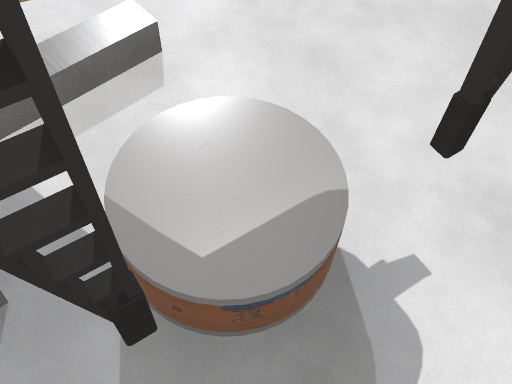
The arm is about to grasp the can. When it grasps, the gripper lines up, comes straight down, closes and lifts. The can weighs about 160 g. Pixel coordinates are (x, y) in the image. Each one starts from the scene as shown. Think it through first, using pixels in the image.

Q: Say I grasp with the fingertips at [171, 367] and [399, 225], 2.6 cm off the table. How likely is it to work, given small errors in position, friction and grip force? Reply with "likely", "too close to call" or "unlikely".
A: Way in: clear.
The fingers overlap it by 0.9 cm from their tips.
They only catch its edge, so the first finger pushes it aside.
Answer: unlikely

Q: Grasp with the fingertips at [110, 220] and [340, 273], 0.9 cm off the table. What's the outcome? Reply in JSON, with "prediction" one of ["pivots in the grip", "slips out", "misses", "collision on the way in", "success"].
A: Way in: clear.
The fingers overlap it by 2.6 cm from their tips.
Width at the pads: 8.2 cm
Once gripped, the pads press on it about 10° from head-on.
Weight: about 160 g
Center of mass: [228, 210], 1.0 cm horizontally from the middle of where it's gripped
The pads can hold that.
Answer: {"prediction": "success"}

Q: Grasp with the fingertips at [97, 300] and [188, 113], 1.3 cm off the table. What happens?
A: Way in: clear.
The fingers overlap it by 2.2 cm from their tips.
They meet a corner or a slope.
That's too steep for friction to hold.
Answer: It slips out as the fingers close.

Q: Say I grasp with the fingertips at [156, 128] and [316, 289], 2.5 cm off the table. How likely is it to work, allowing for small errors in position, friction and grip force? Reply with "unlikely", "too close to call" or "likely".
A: Way in: clear.
The fingers overlap it by 1.0 cm from their tips.
Width at the pads: 8.4 cm
Once gripped, the pads press on it head-on.
Weight: about 160 g
Center of mass: [228, 210], 0.2 cm horizontally from the middle of where it's gripped
The pads can hold that.
Answer: likely

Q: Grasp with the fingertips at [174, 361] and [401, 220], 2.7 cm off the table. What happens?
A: Way in: clear.
The fingers overlap it by 0.8 cm from their tips.
They only catch its edge, so the first finger pushes it aside.
Answer: A finger catches its edge, and pushes it aside.
